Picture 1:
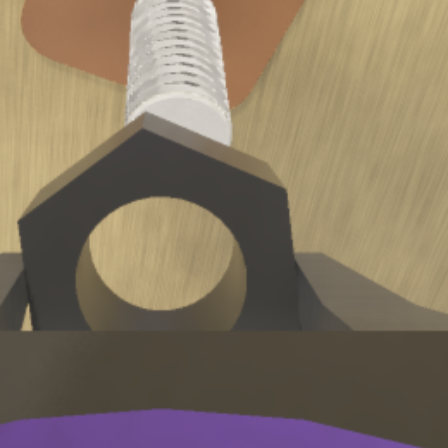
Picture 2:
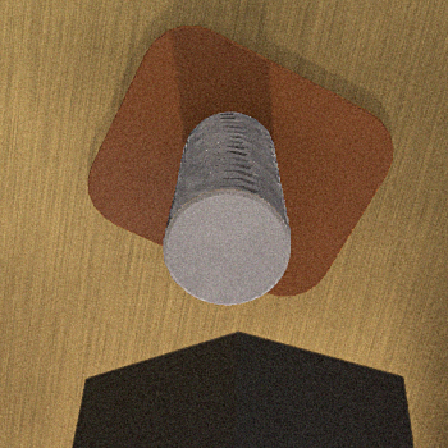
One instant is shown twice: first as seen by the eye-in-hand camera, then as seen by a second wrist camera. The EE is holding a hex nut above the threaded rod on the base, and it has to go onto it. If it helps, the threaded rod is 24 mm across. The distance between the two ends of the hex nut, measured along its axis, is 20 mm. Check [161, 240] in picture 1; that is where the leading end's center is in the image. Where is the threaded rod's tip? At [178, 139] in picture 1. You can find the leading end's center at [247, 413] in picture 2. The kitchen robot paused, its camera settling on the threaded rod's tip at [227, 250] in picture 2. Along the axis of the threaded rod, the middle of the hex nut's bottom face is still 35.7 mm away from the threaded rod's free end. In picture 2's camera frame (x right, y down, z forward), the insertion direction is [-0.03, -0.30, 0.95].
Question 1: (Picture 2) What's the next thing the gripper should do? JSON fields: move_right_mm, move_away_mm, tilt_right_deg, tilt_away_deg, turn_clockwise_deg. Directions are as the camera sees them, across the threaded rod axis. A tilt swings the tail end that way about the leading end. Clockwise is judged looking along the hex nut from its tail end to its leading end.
{"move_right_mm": -3.1, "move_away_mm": -6.0, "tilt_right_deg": 2, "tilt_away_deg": -28, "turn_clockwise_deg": 0}
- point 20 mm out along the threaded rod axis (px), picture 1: [179, 203]
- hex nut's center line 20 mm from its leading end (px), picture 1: [161, 280]
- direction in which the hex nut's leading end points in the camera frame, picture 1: [0.00, -0.06, 1.00]
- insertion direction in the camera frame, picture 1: [0.00, -0.53, 0.85]
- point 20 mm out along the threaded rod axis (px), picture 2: [225, 310]
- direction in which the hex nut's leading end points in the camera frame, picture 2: [0.01, -0.71, 0.70]
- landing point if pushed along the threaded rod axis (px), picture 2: [244, 280]
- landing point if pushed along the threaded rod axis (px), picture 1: [161, 117]
